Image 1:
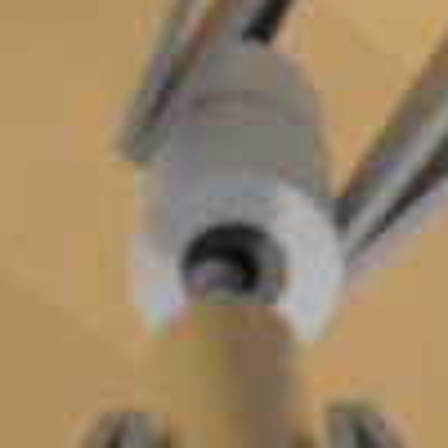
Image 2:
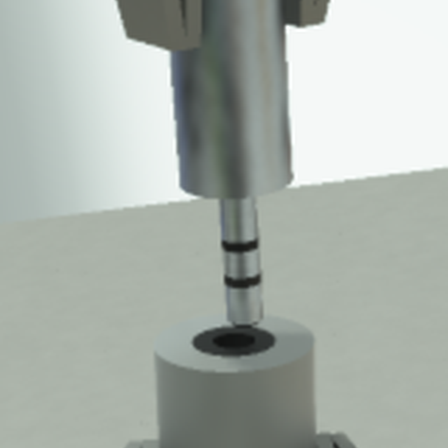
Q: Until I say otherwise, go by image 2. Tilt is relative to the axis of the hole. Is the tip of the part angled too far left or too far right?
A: Too far right

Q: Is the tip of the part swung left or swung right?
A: It's swung right.

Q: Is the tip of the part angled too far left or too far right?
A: Too far right

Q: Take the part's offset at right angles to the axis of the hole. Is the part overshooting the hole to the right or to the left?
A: right

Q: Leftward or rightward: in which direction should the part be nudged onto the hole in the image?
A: Leftward
